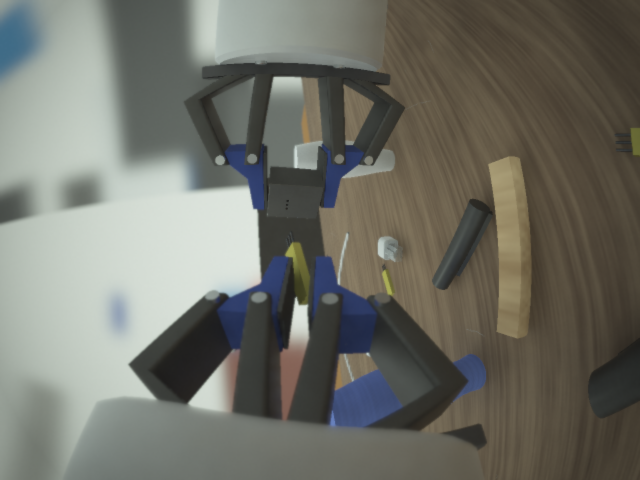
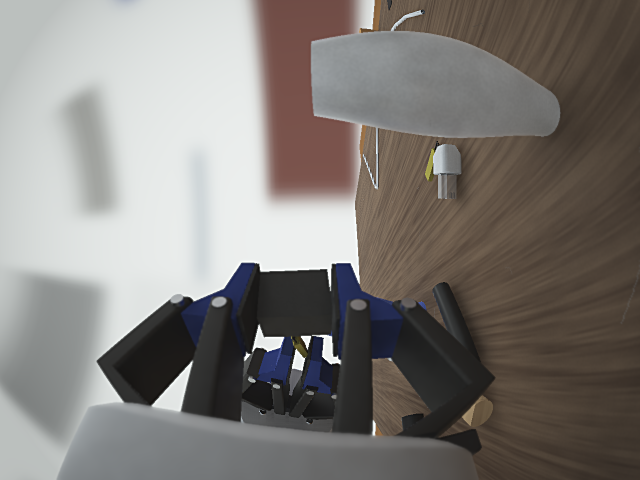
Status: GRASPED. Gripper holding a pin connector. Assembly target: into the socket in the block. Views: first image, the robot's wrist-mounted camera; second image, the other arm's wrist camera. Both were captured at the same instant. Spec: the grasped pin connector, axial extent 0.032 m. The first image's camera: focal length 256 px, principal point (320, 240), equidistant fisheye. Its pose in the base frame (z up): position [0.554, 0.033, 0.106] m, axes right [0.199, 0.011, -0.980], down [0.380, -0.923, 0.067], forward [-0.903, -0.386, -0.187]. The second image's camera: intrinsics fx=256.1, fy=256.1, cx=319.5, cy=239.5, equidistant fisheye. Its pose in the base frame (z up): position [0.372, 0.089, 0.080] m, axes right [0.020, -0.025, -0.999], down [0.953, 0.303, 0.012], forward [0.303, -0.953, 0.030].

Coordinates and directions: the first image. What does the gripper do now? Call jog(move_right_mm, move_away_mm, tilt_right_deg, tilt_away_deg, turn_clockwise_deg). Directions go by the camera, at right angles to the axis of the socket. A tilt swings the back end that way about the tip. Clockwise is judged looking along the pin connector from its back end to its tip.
jog(0.0, 0.0, -9, -7, -14)

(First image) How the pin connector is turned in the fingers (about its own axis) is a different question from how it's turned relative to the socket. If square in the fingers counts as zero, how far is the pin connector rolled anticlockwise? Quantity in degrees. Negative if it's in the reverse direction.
-28

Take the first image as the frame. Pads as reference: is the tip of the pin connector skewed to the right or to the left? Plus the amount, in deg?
left, 17 degrees
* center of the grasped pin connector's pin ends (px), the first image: (288, 235)
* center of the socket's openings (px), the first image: (287, 205)
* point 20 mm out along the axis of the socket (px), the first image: (288, 234)
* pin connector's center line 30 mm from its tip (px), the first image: (305, 297)
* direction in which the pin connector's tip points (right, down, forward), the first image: [-0.27, -0.80, 0.54]
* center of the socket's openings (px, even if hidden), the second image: (288, 310)
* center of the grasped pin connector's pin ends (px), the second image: (291, 333)
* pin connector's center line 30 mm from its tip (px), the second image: (303, 349)
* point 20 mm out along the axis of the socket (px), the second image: (291, 332)
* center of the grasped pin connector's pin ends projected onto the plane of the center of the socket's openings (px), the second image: (288, 311)
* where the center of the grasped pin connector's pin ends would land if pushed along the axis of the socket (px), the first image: (287, 204)
